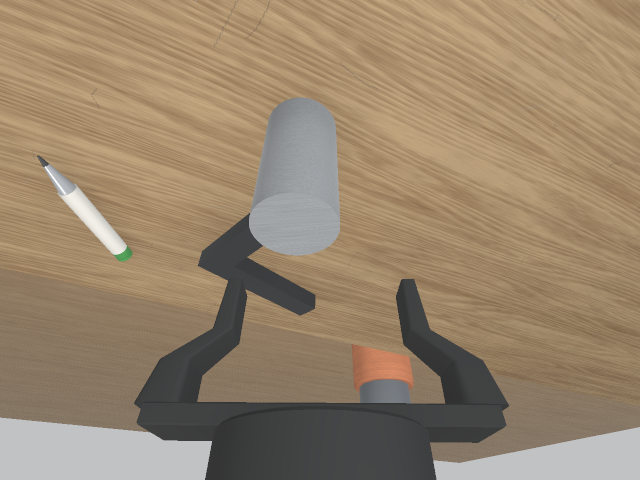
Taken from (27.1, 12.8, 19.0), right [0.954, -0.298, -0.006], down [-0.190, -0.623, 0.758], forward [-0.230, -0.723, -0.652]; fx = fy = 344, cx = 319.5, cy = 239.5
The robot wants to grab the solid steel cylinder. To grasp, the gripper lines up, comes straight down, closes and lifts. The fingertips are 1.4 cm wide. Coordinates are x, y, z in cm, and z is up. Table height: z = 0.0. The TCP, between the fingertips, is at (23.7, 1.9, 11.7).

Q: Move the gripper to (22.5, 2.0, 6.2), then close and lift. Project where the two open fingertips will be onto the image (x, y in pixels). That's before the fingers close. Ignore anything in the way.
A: (238, 197) and (358, 197)

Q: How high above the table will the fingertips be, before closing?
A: 6.2 cm

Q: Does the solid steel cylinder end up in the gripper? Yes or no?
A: Yes

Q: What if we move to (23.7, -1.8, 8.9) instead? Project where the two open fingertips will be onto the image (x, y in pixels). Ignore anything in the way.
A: (284, 278) and (399, 279)

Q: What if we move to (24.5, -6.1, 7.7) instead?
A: (323, 298) and (419, 298)

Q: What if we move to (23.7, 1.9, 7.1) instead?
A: (259, 206) and (384, 206)

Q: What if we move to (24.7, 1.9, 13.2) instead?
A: (266, 320) and (435, 320)

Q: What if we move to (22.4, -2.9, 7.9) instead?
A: (272, 278) and (377, 279)

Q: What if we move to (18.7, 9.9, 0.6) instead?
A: (107, 14) and (234, 14)

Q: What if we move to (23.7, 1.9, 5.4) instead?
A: (263, 182) and (380, 183)

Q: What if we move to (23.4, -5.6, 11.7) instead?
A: (303, 360) and (412, 360)
